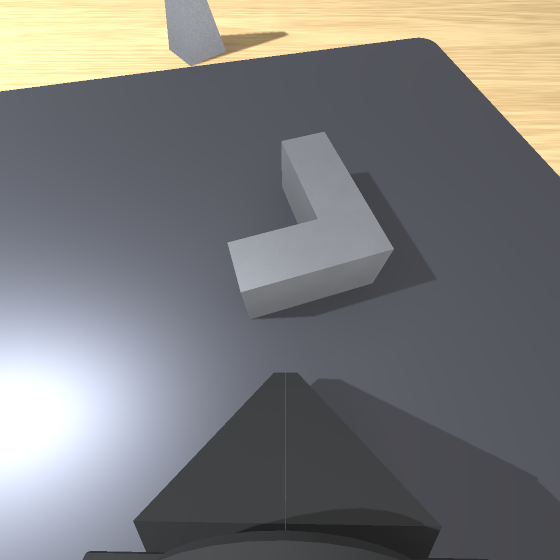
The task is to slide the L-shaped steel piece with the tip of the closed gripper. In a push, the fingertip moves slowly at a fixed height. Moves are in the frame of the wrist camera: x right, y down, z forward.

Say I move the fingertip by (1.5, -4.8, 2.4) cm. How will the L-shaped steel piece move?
It slides along with almost no turn.

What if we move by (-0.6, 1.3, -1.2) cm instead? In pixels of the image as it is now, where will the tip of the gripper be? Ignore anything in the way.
(270, 427)

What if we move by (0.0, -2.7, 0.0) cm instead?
(285, 318)

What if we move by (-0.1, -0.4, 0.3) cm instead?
(284, 370)
